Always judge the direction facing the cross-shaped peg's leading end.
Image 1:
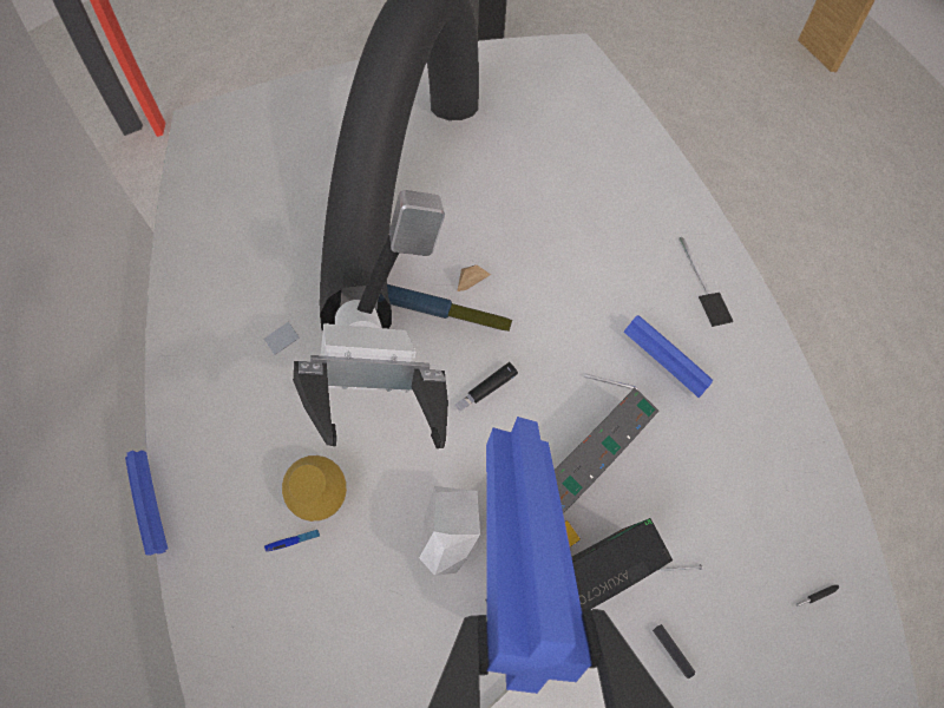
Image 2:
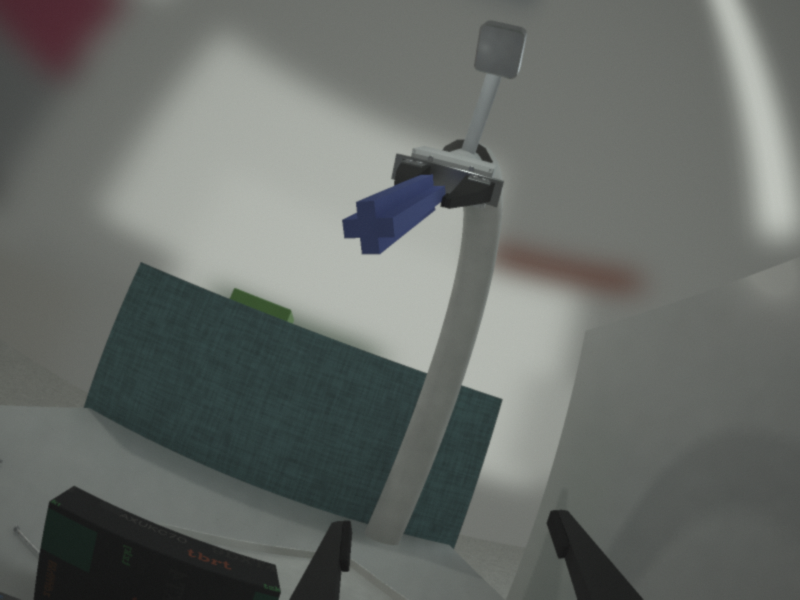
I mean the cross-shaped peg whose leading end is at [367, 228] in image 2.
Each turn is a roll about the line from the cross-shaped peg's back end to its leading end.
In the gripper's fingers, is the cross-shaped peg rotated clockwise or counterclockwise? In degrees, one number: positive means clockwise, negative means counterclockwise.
-17
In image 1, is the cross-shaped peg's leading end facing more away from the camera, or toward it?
away
